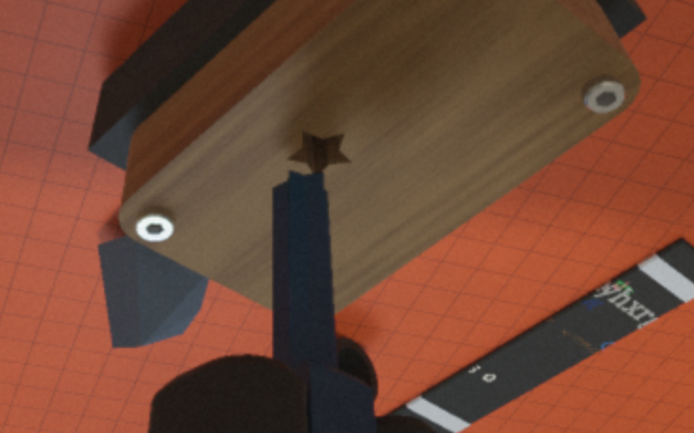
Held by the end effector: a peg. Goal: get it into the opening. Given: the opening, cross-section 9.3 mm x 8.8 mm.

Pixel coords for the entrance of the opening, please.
(320,153)

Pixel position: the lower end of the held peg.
(302,181)

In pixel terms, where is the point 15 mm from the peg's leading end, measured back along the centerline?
(305,296)

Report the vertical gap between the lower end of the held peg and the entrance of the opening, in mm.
3.6

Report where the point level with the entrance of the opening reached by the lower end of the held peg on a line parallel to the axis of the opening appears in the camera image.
(300,160)

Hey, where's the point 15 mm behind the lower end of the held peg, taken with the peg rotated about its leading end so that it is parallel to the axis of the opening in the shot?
(309,285)

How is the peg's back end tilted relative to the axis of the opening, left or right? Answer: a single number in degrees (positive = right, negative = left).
-2

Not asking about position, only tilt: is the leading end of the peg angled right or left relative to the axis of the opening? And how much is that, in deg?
2 degrees right

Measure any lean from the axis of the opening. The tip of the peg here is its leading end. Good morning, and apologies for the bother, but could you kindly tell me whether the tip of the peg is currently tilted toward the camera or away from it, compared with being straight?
Toward

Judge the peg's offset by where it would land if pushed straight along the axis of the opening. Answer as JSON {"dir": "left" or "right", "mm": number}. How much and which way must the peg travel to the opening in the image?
{"dir": "right", "mm": 2.7}

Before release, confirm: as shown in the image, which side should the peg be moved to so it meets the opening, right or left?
Right

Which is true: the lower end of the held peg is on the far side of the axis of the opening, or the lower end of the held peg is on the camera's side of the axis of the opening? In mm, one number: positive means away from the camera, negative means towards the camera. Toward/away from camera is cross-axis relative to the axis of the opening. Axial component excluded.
+1.1

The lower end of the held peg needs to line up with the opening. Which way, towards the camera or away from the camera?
towards

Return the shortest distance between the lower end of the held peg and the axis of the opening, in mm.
3.0
